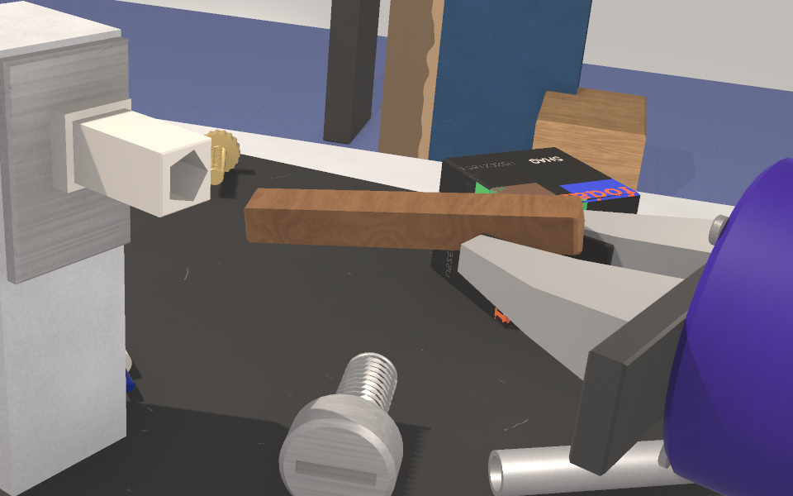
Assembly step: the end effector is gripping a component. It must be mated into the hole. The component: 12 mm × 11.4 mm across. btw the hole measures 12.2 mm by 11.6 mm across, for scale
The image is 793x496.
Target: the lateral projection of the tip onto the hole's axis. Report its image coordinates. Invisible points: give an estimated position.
(260, 205)

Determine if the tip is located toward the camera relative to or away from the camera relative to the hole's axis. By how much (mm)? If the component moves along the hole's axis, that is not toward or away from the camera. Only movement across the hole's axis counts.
0.5 mm toward

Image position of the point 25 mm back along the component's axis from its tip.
(366, 221)

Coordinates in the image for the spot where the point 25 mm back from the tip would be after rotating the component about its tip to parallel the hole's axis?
(347, 253)

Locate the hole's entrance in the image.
(187, 177)

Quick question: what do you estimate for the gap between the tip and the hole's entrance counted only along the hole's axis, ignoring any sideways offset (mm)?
21.5

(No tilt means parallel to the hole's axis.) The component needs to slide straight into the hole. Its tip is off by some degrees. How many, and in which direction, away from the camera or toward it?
12.2 degrees, toward the camera.

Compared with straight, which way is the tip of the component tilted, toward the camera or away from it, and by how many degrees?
Toward the camera, 12.2°

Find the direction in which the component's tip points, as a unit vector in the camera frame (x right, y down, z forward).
[-0.96, -0.04, 0.29]

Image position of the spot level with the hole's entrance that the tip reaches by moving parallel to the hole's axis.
(180, 190)

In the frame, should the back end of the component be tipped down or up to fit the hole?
down

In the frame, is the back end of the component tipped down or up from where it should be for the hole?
up

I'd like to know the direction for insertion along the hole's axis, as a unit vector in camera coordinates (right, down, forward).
[-0.81, -0.30, 0.50]

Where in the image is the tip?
(254, 218)

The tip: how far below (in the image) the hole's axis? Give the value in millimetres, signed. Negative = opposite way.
+3.0

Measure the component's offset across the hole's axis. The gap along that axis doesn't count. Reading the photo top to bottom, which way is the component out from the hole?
Toward the bottom

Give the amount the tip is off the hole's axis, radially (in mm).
3.1
